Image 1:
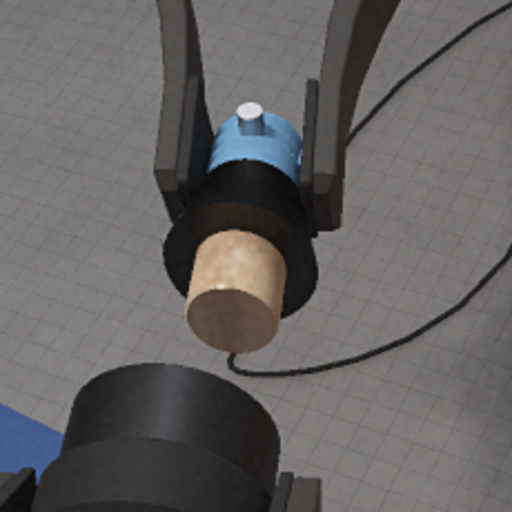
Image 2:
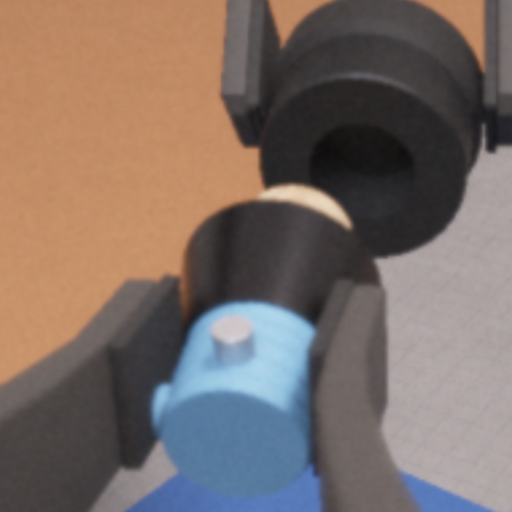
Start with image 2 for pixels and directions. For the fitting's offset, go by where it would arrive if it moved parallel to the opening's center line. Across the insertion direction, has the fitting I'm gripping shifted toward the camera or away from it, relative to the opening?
It has shifted toward the camera.

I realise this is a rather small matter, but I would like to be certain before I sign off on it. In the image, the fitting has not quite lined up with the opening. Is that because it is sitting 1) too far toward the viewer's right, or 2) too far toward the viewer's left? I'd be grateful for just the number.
2
